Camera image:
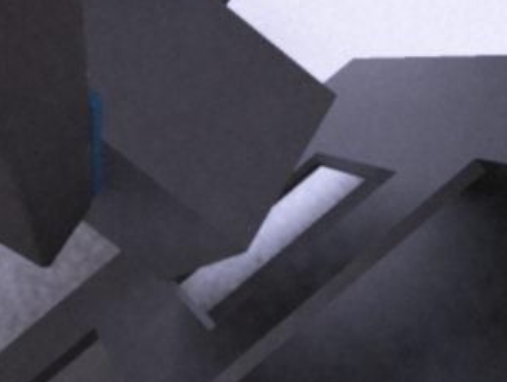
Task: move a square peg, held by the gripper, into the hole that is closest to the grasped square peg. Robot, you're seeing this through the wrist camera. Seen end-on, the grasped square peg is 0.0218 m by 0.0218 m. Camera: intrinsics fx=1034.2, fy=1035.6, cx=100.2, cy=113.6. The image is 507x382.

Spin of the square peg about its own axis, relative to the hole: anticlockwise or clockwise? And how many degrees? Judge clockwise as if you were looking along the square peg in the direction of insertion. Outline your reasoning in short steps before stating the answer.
Across its tip, its midline runs from (200, 268) to (287, 122)
Matched to the hole, that would run from (188, 267) to (303, 117)
So it's rolled about 23° anticlockwise
=> Anticlockwise, 23°
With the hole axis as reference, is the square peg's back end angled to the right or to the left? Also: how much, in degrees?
Left, 13°
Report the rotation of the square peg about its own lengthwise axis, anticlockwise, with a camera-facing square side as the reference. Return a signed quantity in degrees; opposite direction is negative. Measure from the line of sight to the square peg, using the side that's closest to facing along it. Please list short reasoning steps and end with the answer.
Across its tip, its midline runs from (200, 268) to (287, 122)
Square to the camera, that would run from (187, 266) to (305, 118)
So it's rolled about 27° anticlockwise
=> 27
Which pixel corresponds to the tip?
(246, 192)
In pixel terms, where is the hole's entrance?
(269, 231)
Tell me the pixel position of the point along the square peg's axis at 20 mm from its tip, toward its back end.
(110, 85)
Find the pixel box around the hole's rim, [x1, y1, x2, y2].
[171, 156, 387, 322]
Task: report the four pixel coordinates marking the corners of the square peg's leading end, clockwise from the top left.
(245, 145), (337, 95), (246, 252), (161, 281)
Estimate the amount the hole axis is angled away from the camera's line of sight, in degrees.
73°
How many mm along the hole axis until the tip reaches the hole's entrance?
5.4 mm
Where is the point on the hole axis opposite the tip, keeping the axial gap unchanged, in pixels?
(241, 195)
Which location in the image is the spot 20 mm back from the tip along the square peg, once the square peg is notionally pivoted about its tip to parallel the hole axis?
(138, 56)
